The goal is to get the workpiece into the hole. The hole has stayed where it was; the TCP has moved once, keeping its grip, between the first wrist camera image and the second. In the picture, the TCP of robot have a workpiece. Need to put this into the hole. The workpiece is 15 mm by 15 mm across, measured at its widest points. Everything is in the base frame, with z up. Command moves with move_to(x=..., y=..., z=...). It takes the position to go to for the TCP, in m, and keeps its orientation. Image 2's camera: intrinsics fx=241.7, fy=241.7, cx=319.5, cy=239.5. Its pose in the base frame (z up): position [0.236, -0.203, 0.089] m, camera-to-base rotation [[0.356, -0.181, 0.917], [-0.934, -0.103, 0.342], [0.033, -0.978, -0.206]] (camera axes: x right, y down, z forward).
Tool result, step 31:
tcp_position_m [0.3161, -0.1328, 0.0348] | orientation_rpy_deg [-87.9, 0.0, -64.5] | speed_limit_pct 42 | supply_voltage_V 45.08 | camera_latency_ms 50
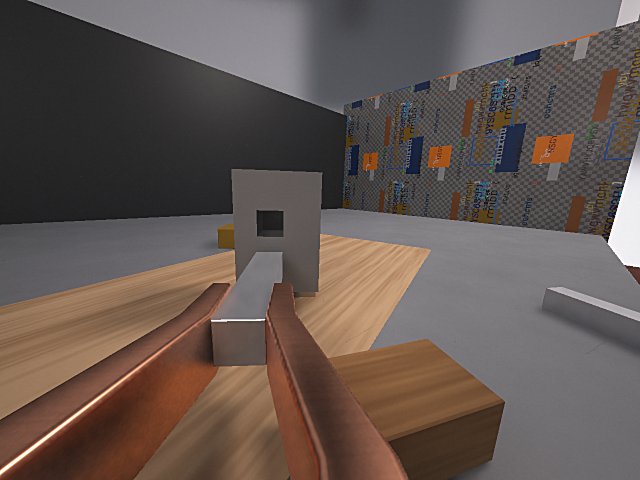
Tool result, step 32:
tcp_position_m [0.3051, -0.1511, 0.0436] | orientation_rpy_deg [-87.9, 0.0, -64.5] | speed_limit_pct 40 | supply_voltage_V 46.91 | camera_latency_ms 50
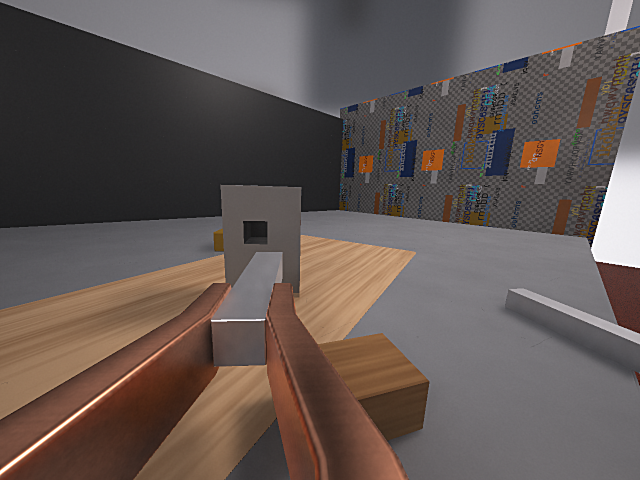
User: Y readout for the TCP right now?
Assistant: -0.1511 m
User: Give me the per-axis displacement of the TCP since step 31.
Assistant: [-0.0110, -0.0183, 0.0088]
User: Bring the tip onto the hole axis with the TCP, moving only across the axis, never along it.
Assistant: move_to(x=0.2999, y=-0.1404, z=0.0579)
